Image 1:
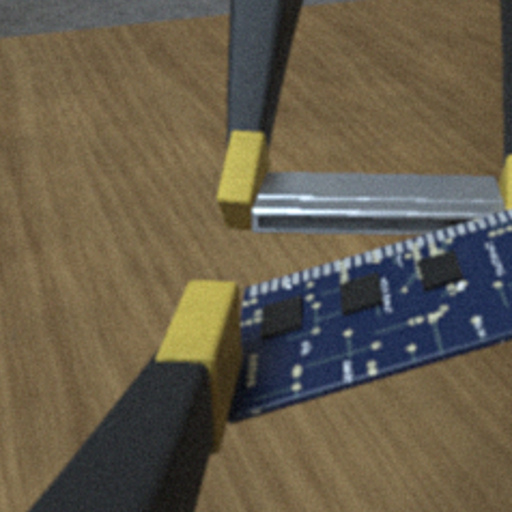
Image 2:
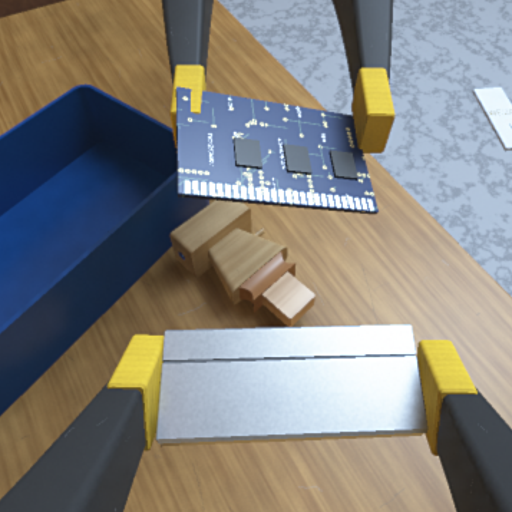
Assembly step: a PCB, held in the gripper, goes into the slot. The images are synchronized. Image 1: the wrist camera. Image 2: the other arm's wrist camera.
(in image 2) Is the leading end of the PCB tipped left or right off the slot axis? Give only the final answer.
Right
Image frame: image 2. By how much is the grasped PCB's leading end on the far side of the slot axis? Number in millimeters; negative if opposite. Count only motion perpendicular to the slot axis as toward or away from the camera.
-8.8
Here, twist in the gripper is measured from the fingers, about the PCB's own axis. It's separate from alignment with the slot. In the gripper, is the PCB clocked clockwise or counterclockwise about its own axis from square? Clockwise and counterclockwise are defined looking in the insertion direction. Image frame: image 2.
Counterclockwise
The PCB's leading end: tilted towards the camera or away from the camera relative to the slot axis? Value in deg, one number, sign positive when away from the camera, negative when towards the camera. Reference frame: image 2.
-1
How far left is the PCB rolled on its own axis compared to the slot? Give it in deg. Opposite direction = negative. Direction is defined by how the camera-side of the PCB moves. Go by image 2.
-17
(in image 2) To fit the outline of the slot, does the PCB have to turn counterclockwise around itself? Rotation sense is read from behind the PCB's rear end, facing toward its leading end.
No
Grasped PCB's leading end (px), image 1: [384, 250]
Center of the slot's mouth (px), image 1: [380, 224]
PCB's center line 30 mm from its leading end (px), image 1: [401, 346]
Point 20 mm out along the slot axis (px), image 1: [380, 266]
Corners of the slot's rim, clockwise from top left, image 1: [258, 215], [502, 220], [501, 232], [258, 228]
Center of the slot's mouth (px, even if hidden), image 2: [289, 330]
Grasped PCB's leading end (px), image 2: [285, 205]
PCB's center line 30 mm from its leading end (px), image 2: [271, 117]
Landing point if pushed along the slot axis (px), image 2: [290, 318]
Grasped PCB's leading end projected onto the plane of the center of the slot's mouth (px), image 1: [383, 188]
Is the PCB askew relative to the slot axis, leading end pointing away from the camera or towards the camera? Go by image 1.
Towards
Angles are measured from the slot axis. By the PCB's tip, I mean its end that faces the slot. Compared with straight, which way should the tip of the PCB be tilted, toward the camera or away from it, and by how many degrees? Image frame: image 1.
Away from the camera, 2°
